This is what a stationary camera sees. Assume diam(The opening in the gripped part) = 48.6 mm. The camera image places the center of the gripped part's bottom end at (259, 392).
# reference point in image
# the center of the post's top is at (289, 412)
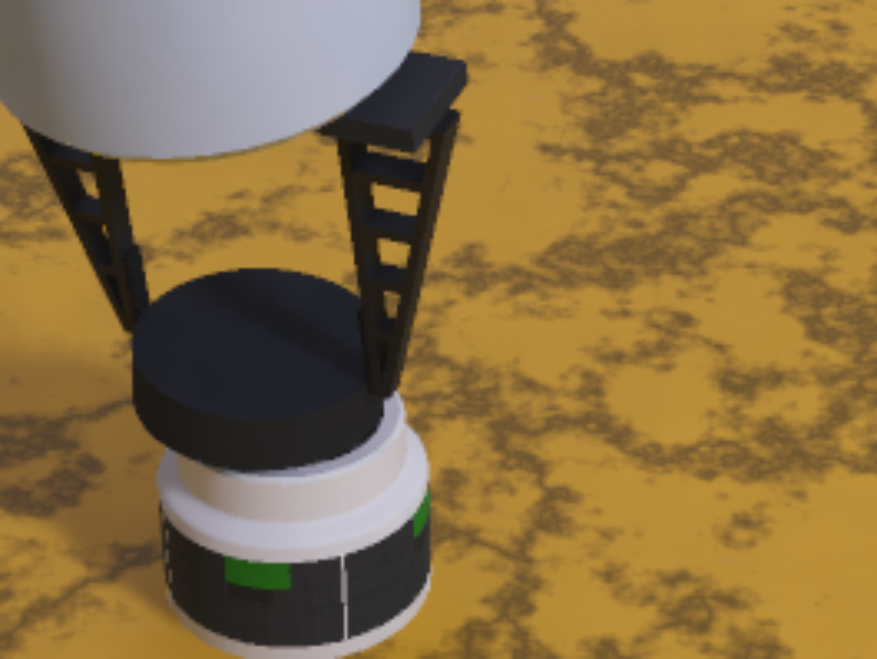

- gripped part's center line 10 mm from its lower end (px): (259, 353)
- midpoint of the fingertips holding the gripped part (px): (258, 358)
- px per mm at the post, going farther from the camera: 2.7
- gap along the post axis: 0.0034 m
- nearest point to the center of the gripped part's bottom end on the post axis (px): (288, 398)
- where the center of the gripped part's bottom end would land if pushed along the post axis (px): (259, 406)
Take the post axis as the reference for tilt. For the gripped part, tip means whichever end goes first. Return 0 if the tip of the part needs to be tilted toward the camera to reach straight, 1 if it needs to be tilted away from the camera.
0
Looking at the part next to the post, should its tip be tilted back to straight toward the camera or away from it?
Its tip should be tilted back toward the camera.
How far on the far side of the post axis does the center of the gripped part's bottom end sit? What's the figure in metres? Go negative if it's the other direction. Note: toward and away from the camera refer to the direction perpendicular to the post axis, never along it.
+0.0033
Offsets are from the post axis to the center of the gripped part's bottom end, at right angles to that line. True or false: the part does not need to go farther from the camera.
True
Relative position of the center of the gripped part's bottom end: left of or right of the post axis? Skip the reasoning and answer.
left
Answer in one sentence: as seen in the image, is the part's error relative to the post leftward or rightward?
Its error is leftward.
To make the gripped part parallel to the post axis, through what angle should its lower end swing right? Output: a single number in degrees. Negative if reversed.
+3
